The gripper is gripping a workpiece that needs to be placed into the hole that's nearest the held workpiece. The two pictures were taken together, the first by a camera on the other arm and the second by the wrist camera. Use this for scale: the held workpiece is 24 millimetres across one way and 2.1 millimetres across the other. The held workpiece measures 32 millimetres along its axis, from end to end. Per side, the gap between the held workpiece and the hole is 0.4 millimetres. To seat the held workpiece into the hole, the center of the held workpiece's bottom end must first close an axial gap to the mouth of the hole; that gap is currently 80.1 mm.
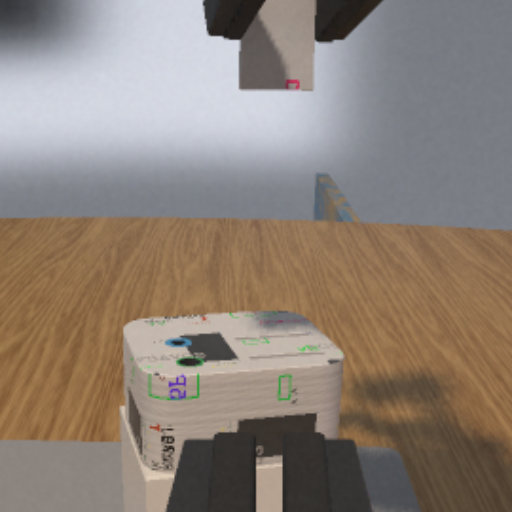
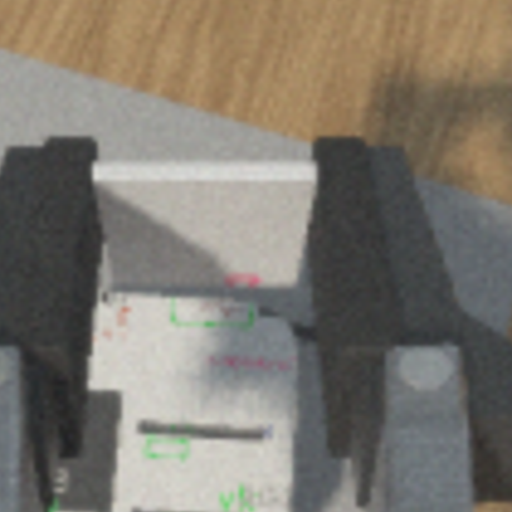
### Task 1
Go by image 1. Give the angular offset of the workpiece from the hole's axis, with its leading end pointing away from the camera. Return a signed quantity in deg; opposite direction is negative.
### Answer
-2
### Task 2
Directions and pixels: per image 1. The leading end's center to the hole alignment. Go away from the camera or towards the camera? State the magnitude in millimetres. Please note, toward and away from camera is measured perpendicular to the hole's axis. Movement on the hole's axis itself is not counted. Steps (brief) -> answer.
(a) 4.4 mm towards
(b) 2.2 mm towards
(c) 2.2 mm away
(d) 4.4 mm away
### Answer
Leading end at [276, 90], hole at [271, 336]
Gap along the axis ≈ 80.1 mm
Pushed straight in, it lands at [267, 331]
Its miss has a component of 4.3 px away from the camera
Scale that way ≈ 0.98 px/mm
Offset = 4.3 / 0.98 = 4.4 mm
Final answer: a
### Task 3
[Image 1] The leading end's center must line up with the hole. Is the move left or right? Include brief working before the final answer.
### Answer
Leading end at [276, 90], hole at [271, 336]
Gap along the axis ≈ 80.1 mm
Pushed straight in, it lands at [267, 331]
Its miss has a component of 4.3 px left
Scale that way ≈ 3.01 px/mm
Offset = 4.3 / 3.01 = 1.4 mm
Final answer: right
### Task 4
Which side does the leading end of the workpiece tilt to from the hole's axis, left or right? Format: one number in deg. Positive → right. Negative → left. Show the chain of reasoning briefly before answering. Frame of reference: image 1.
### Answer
Leading end at [276, 90]
20 mm back along its center line: [277, 27]
If it were straight, that would be at [278, 27]
The difference has a component of 1.1 px left
At about 3.25 px/mm, that's 1.1 / 3.25 = 0.3 mm
Its rear end leans asin(0.3 / 20) = 1° that way, so its leading end points right
Final answer: 1
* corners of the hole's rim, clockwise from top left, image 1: [234, 337], [305, 332], [308, 335], [236, 340]
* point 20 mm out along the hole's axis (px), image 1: [273, 277]
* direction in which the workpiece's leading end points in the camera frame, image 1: [-0.02, 0.92, 0.38]
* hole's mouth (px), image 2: [201, 430]
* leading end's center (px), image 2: [204, 277]
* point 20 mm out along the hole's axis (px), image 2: [201, 408]
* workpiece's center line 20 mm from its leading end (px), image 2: [204, 216]
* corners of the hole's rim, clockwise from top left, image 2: [139, 418], [264, 427], [263, 441], [138, 432]
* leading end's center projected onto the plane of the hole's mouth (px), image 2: [202, 407]
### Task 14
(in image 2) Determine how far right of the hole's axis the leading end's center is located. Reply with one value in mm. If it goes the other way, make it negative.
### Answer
0.3
